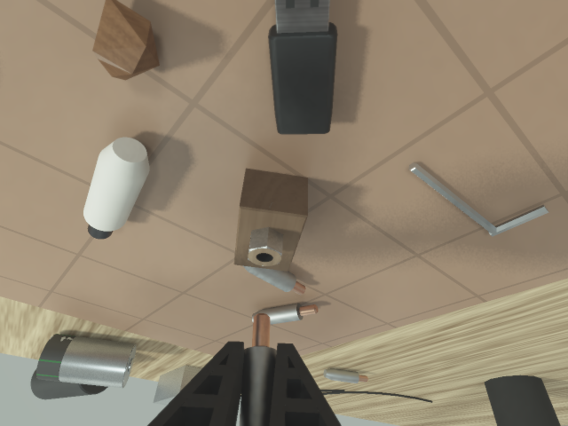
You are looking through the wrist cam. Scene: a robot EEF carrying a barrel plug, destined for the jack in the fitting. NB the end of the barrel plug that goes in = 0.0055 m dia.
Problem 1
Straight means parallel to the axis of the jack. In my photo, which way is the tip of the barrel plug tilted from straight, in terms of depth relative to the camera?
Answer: Toward the camera

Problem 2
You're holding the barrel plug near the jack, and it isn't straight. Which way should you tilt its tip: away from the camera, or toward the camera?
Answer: away

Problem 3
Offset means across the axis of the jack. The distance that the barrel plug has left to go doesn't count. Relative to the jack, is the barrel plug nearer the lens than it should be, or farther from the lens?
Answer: Farther

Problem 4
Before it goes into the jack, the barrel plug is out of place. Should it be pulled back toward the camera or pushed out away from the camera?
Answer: Pulled back

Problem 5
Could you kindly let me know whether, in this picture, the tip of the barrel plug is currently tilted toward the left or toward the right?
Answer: The tip is tilted toward the left.

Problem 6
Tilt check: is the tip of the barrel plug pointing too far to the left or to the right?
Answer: left
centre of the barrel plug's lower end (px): (262, 315)
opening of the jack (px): (264, 257)
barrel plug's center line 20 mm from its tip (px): (259, 383)
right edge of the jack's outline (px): (273, 258)
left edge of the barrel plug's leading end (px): (256, 315)
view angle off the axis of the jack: 59°
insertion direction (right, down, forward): [0.05, -0.77, 0.63]
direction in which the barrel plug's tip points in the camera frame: [0.00, -0.81, 0.59]
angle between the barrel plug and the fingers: 28°
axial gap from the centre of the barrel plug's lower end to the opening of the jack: 18 mm
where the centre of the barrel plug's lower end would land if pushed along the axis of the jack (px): (266, 267)
